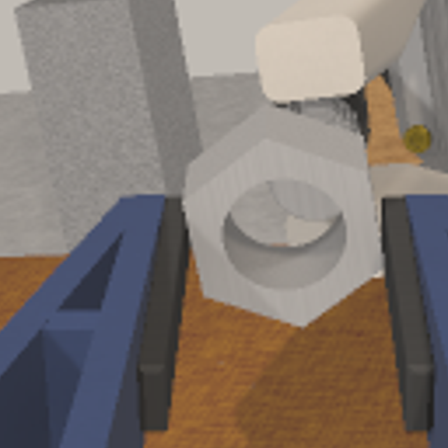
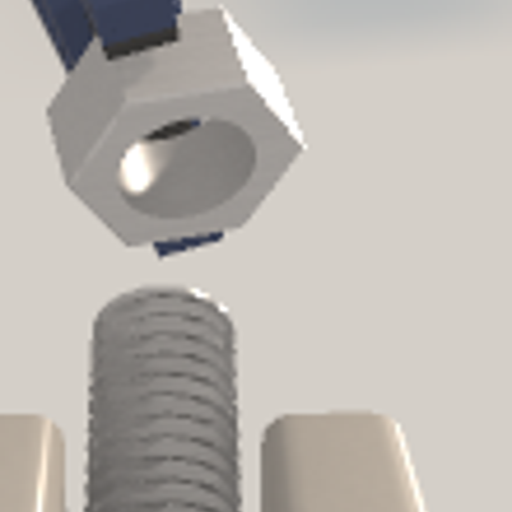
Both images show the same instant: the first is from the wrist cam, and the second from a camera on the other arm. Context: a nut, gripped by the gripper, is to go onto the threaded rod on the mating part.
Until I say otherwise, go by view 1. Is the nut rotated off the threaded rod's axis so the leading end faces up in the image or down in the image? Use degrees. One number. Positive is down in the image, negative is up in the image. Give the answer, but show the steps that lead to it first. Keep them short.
Leading end at (284, 195)
10 mm back along its center line: (284, 243)
If it were straight, that would be at (280, 218)
The difference has a component of 25.3 px down in the image
At about 11.42 px/mm, that's 25.3 / 11.42 = 2.2 mm
Its tail end leans asin(2.2 / 10) = 13° that way, so its leading end points up in the image
=> -13
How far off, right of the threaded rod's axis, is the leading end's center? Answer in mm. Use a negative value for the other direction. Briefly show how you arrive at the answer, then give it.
Leading end at (284, 195), threaded rod at (314, 176)
Gap along the axis ≈ 16.9 mm
Pushed straight on, it lands at (290, 161)
Its miss has a component of 24.3 px left
Scale that way ≈ 9.81 px/mm
Offset = 24.3 / 9.81 = 2.5 mm
=> -2.5
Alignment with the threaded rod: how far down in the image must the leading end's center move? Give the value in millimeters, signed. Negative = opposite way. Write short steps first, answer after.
Leading end at (284, 195), threaded rod at (314, 176)
Gap along the axis ≈ 16.9 mm
Pushed straight on, it lands at (290, 161)
Its miss has a component of 14.1 px up in the image
Scale that way ≈ 9.56 px/mm
Offset = 14.1 / 9.56 = 1.5 mm
=> 1.5
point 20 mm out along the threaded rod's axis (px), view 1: (311, 218)
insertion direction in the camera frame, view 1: [0.05, -0.18, 0.98]
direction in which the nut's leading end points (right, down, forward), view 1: [0.01, -0.39, 0.92]
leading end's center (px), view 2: (187, 169)
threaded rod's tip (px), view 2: (162, 328)
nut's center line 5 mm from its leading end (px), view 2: (172, 123)
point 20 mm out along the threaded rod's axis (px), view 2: (162, 119)
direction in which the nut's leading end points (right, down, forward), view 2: [0.23, 0.64, -0.73]
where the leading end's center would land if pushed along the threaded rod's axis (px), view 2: (190, 348)
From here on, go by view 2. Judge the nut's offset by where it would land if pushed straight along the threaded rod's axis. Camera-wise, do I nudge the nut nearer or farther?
nearer
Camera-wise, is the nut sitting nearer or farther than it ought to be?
farther
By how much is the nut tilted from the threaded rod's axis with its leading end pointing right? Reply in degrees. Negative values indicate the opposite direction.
13
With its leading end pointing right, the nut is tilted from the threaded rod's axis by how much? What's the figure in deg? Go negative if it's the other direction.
13
